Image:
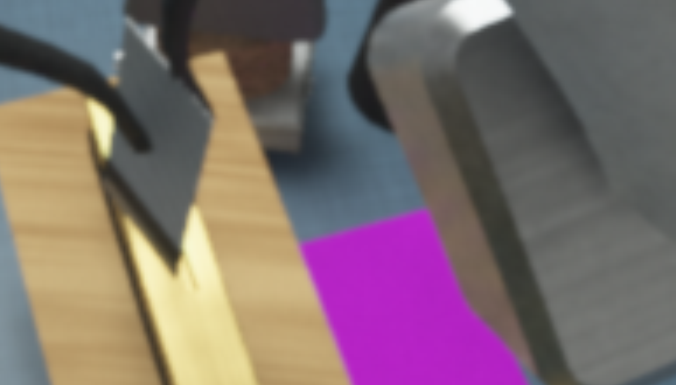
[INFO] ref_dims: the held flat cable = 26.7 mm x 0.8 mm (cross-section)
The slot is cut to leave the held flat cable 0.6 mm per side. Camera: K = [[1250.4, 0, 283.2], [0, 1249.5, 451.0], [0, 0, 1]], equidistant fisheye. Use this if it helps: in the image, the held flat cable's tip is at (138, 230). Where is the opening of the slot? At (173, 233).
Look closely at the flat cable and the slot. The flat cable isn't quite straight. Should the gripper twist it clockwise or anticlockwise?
clockwise
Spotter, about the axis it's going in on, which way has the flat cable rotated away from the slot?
Counterclockwise
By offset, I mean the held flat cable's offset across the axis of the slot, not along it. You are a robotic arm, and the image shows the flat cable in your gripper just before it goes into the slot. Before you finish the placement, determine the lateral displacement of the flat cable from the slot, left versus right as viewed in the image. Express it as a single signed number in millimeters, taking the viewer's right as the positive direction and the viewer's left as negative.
-6.9 mm
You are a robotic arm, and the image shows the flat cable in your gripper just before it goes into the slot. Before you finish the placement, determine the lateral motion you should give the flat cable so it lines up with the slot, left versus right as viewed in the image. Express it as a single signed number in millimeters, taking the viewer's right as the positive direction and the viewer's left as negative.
+6.9 mm
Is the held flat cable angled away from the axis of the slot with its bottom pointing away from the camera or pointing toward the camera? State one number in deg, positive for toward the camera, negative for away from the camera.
1
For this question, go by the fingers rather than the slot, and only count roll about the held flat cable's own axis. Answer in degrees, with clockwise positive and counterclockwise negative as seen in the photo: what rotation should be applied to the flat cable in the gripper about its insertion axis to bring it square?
+19°
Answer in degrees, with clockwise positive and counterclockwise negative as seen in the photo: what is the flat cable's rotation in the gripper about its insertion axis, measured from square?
-19°
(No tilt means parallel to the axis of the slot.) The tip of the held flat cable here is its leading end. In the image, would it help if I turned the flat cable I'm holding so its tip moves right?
Yes
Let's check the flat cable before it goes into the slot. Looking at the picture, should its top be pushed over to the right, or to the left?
Left
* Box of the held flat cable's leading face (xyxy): [102, 184, 176, 278]
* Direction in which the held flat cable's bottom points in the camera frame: [-0.20, 0.41, 0.89]
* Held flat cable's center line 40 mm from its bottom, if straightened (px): (128, 108)
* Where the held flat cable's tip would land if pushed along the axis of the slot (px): (139, 232)
